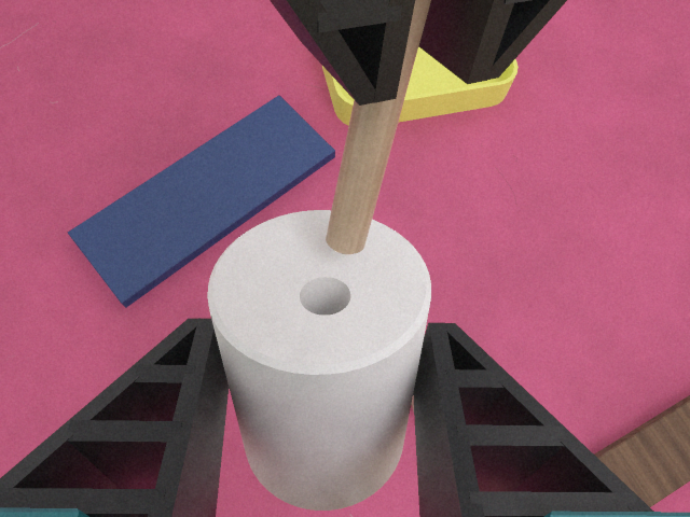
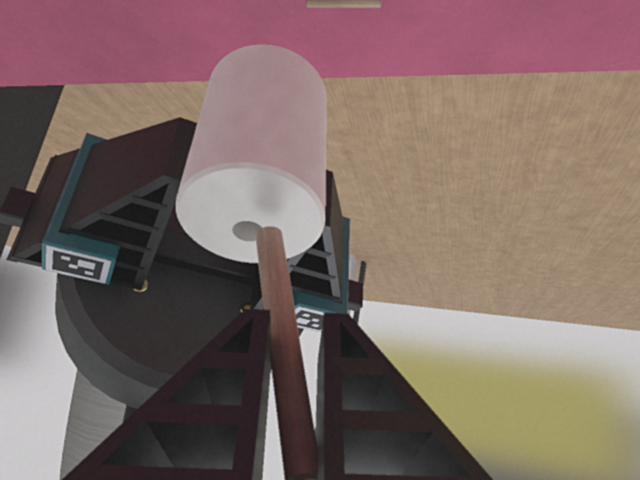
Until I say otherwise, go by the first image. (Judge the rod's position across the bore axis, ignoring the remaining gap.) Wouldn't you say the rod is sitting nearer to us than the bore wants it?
No

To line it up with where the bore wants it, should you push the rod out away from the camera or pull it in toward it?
Pull in

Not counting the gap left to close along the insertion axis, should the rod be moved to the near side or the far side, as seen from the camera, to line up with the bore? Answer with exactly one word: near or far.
near

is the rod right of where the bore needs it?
yes

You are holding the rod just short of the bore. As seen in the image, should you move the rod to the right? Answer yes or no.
No

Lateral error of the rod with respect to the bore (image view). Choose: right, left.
Right

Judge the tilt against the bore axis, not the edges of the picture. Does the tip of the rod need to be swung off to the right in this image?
Yes.

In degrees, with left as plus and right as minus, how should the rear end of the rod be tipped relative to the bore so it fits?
+10°

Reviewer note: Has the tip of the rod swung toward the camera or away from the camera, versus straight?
The tip has swung 4° toward the camera.

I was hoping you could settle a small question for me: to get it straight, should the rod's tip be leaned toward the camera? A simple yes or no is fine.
No
